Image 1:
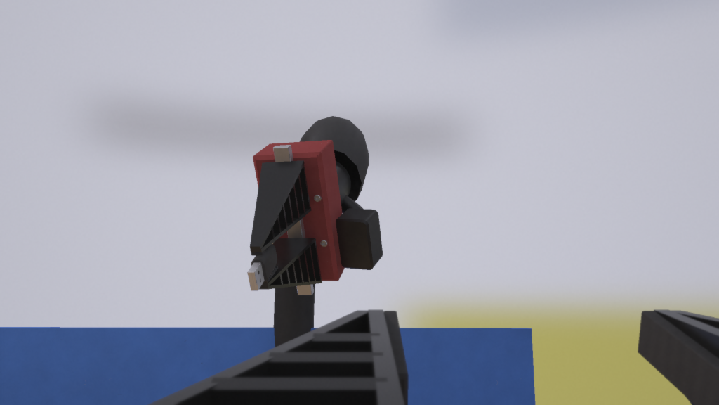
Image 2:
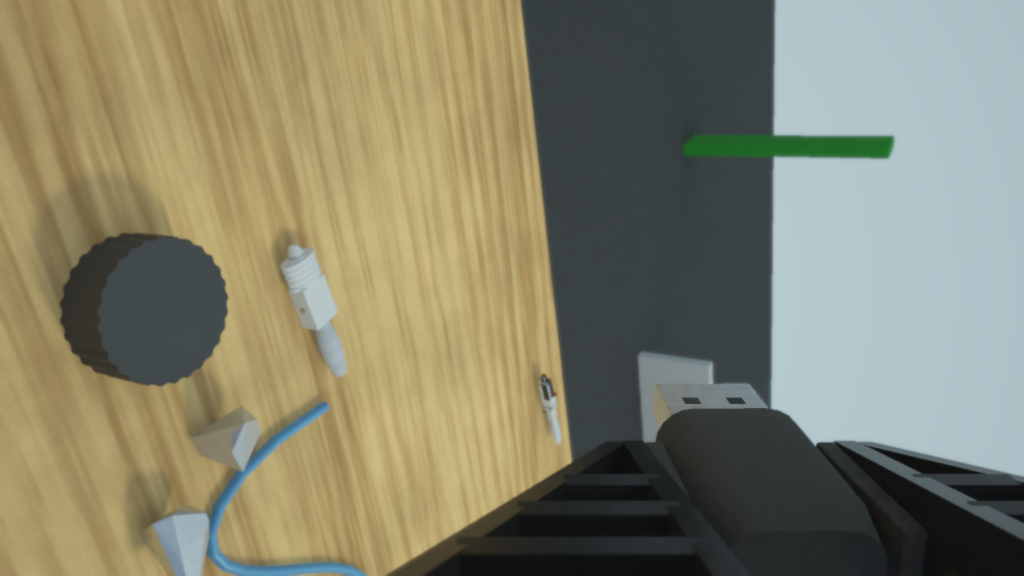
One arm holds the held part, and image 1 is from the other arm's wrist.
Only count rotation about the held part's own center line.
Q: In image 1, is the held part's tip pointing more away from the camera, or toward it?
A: Toward
